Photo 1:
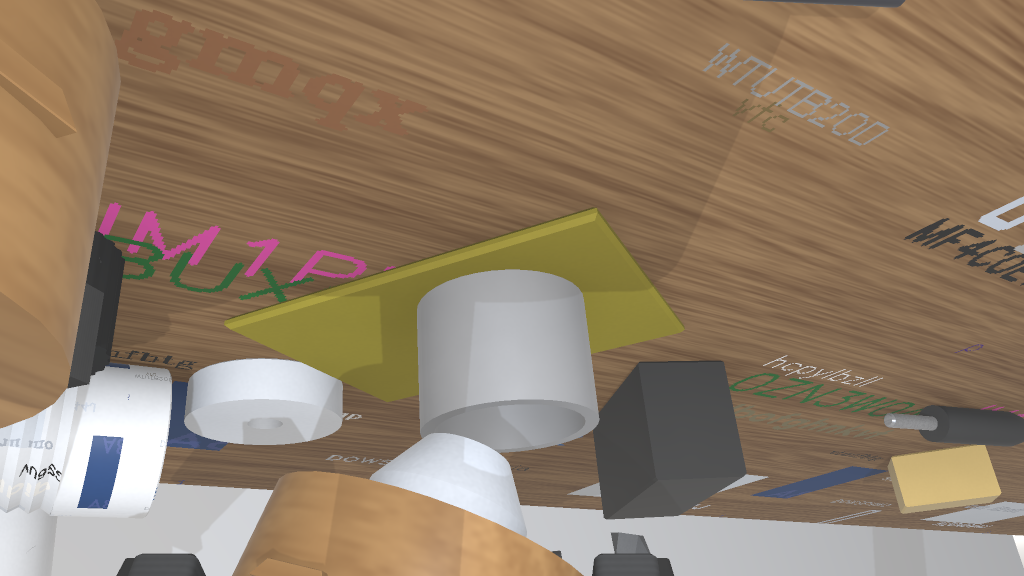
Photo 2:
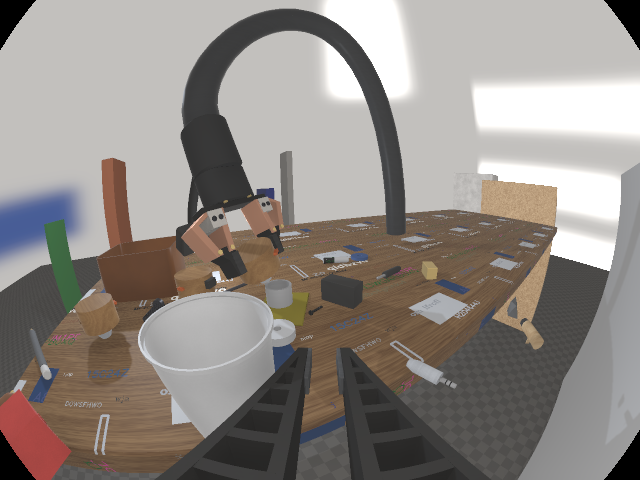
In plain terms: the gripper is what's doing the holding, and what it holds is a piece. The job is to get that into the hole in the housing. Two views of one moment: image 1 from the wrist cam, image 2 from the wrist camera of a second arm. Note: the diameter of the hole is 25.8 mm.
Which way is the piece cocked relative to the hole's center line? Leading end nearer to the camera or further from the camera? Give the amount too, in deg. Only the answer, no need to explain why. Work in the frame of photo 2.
13° further

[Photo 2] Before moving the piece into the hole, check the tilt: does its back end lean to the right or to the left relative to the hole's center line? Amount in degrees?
19° left

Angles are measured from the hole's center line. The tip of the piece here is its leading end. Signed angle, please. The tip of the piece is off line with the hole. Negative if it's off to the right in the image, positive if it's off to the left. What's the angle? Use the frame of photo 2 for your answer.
-19°
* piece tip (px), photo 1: (467, 454)
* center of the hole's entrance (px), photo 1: (510, 428)
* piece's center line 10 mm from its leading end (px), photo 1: (444, 516)
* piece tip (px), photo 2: (265, 279)
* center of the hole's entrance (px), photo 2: (278, 284)
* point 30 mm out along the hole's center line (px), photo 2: (275, 259)
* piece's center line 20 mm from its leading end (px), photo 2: (258, 265)
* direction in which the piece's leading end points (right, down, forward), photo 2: [0.29, 0.82, 0.49]
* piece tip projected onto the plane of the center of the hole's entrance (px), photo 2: (266, 284)
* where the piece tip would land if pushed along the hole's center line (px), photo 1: (464, 411)
